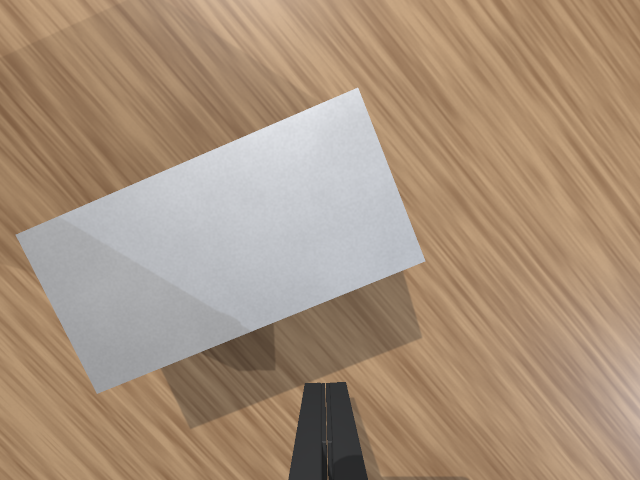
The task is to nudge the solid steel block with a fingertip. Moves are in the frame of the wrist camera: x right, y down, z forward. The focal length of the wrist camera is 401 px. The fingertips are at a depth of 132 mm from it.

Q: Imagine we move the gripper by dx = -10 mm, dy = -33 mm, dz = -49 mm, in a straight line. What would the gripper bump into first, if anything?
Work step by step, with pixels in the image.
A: Path of the gripper's tip: (326, 407) to (280, 350)
Height above the table: 18 mm to 62 mm
Nothing is in the way.
Answer: Nothing

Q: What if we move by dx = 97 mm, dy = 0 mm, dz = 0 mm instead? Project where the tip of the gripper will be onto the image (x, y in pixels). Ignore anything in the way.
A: (619, 407)
